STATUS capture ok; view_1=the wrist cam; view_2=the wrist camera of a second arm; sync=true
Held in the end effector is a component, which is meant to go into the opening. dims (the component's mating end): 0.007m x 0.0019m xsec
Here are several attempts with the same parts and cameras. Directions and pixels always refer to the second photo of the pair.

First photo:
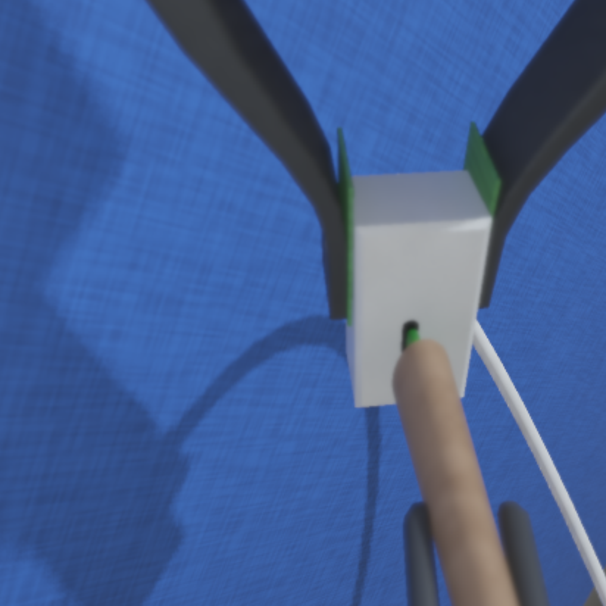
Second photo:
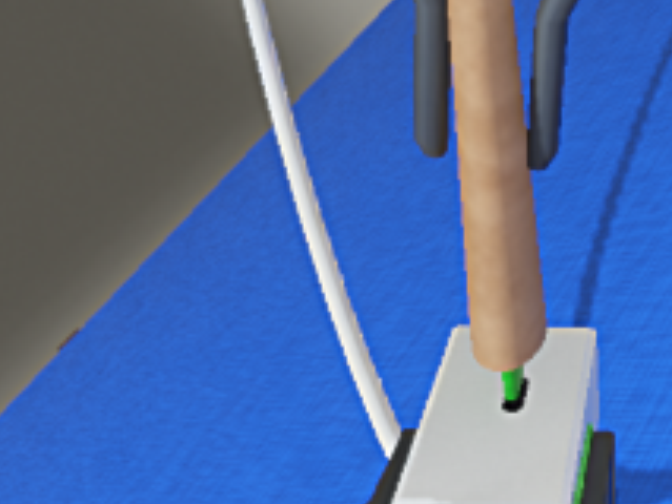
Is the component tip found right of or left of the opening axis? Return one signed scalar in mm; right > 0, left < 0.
0
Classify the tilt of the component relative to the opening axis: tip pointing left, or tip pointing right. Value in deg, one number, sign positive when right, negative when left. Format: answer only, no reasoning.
0
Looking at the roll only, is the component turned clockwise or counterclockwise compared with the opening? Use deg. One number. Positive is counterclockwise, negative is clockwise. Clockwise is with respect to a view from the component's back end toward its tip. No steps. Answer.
0

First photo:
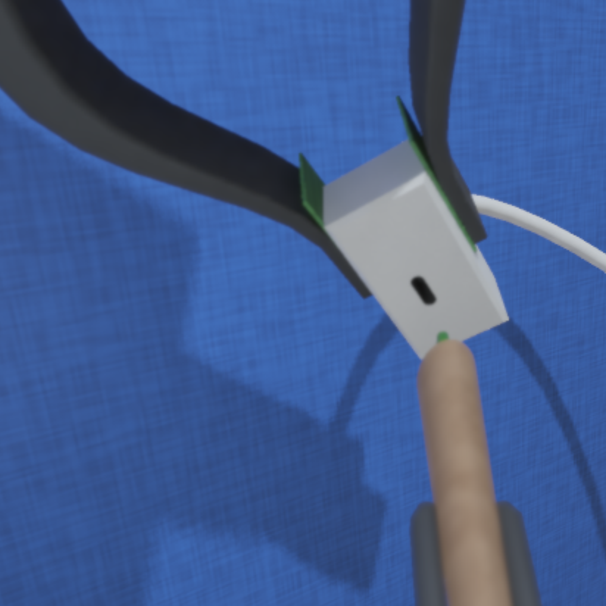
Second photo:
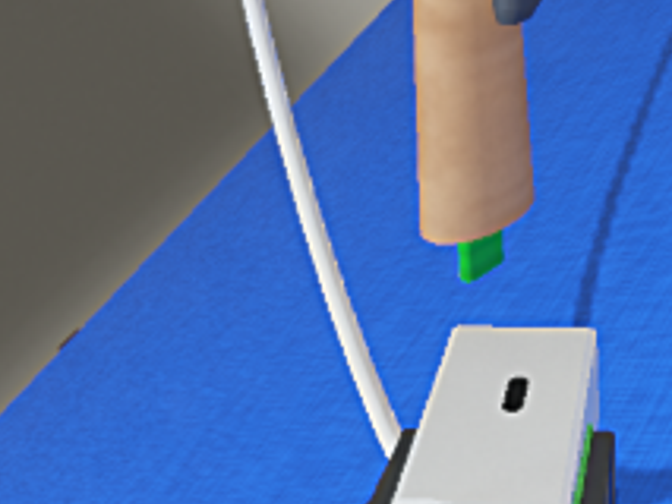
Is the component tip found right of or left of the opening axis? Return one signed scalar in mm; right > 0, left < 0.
-3
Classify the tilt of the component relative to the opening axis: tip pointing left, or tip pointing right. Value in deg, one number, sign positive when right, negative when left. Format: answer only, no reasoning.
-2
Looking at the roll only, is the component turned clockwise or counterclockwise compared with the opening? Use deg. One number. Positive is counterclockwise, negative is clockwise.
-31

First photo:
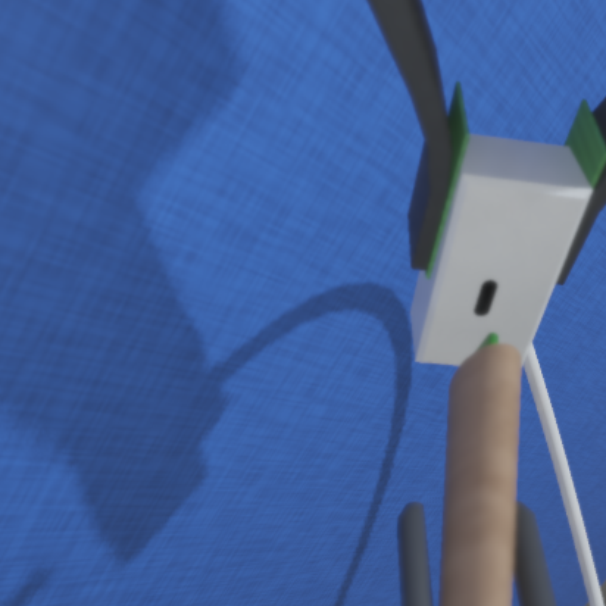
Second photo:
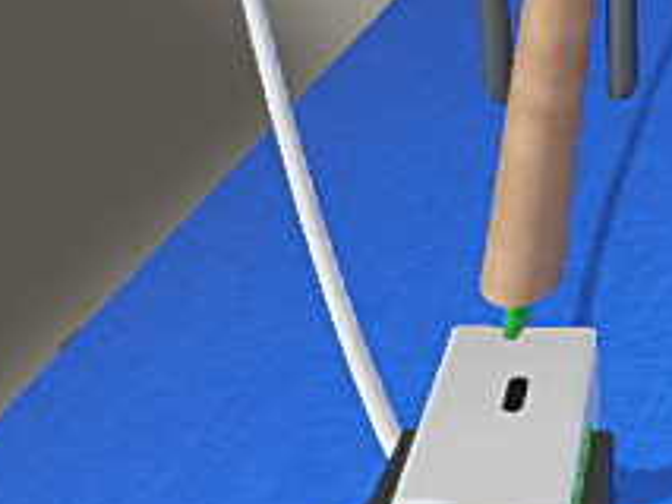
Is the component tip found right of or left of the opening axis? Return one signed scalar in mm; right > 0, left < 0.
1
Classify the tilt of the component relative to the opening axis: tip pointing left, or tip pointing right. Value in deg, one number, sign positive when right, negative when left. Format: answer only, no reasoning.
-10
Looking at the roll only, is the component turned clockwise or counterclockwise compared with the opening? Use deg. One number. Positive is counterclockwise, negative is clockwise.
-14

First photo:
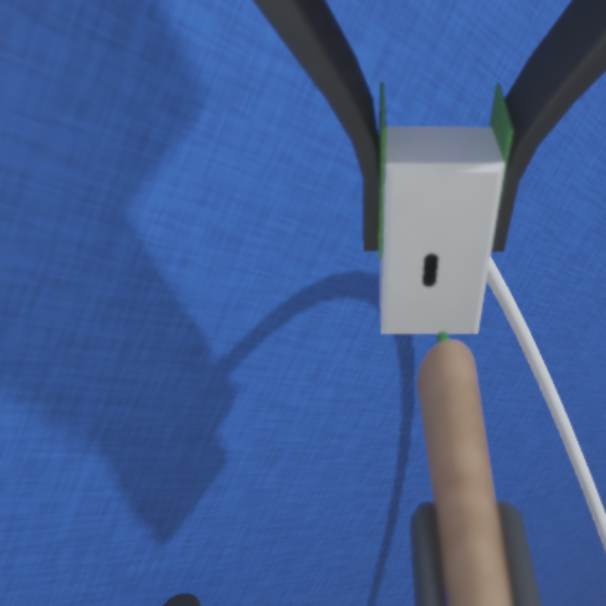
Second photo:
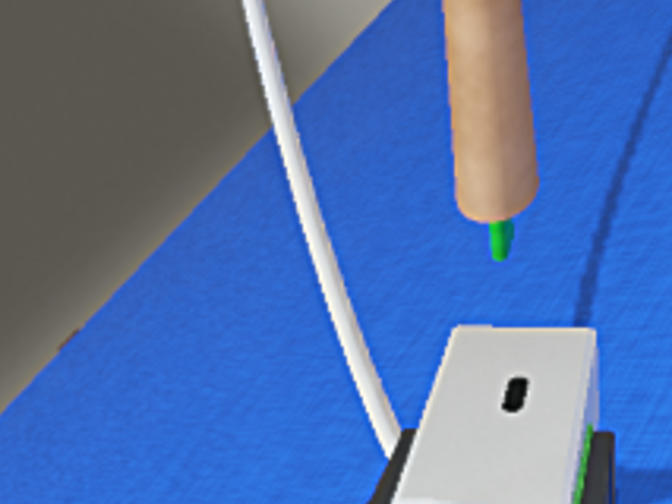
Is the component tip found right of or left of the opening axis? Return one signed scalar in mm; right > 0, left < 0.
0
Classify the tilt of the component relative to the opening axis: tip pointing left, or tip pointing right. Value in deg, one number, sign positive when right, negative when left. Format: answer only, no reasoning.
0
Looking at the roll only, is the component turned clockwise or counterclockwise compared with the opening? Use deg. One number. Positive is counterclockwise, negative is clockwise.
0
